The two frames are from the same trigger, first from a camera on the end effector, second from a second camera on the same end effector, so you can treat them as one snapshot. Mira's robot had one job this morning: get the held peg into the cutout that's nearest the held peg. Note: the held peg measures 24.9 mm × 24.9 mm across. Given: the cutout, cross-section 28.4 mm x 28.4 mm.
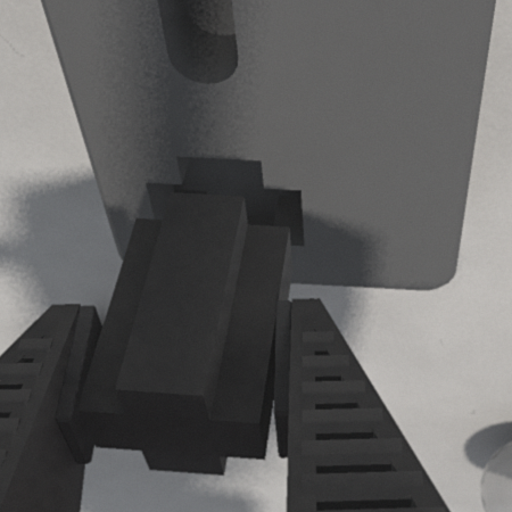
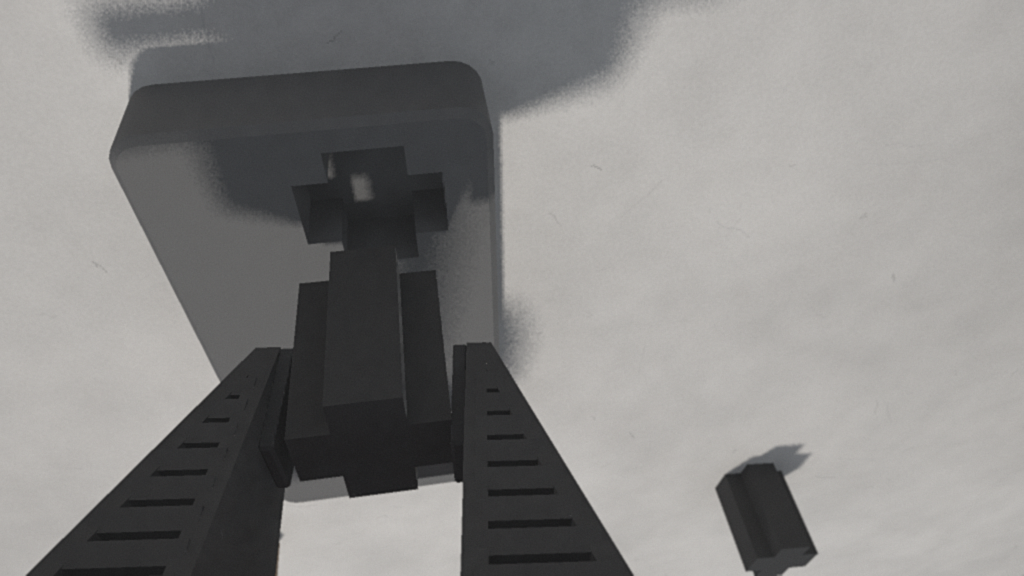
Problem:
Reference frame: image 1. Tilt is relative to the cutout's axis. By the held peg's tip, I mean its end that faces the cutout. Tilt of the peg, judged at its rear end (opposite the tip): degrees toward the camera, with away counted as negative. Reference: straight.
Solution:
-3°

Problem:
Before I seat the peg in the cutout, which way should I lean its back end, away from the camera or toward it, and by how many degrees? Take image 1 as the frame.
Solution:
Toward the camera, by 3 degrees.

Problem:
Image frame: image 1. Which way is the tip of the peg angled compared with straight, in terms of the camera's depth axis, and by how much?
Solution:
Toward the camera, 3°

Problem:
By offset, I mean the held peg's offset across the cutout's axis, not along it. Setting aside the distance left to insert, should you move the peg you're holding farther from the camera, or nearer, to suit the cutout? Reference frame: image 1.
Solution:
Farther

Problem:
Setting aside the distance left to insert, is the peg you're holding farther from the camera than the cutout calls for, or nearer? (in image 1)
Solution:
Nearer
